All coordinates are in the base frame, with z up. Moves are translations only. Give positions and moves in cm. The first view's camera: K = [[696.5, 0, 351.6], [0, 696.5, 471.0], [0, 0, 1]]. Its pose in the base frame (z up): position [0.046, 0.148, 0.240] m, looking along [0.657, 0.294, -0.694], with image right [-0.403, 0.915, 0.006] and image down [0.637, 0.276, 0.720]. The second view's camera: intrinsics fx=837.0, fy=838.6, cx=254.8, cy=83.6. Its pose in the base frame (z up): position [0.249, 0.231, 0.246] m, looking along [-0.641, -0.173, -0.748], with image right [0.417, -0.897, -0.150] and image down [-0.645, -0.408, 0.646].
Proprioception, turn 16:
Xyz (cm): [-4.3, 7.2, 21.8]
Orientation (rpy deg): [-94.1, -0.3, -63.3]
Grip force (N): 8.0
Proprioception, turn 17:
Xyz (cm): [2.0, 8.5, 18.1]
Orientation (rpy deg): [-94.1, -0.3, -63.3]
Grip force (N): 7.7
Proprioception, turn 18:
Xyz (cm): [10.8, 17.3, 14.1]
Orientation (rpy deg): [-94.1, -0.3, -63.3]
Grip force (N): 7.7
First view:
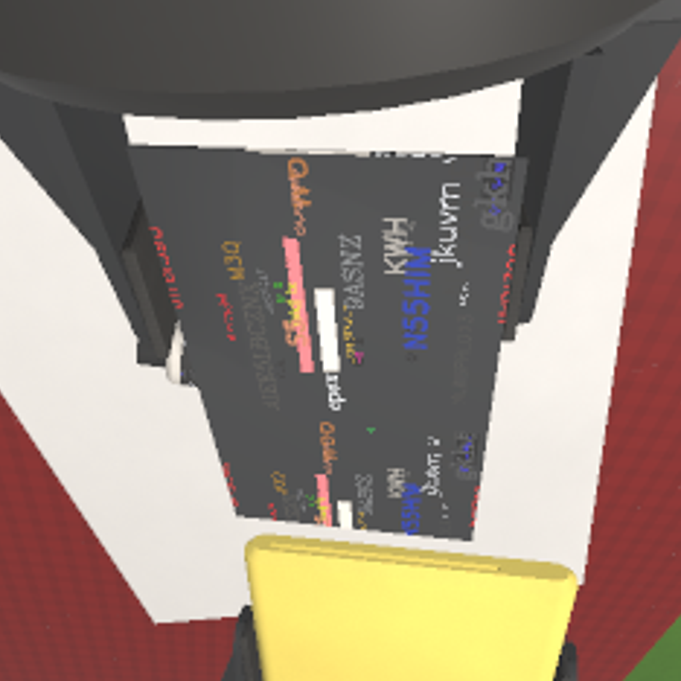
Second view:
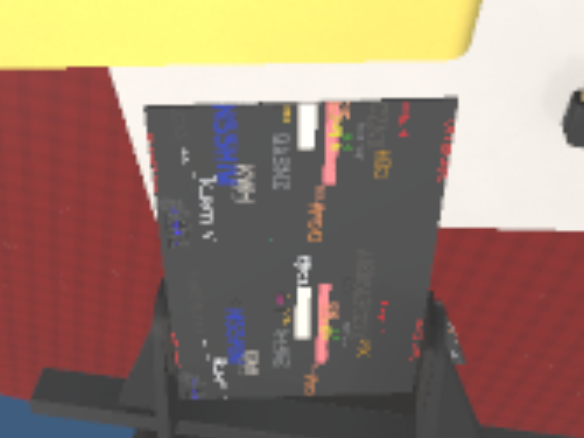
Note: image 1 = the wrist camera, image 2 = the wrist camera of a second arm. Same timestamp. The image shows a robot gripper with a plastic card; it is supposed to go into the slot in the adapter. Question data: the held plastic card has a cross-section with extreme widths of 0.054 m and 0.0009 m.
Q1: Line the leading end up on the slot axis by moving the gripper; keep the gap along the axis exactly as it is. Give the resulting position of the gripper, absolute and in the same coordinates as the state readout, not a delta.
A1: [10.5, 17.9, 14.0]
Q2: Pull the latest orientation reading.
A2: [-94.1, -0.3, -63.3]
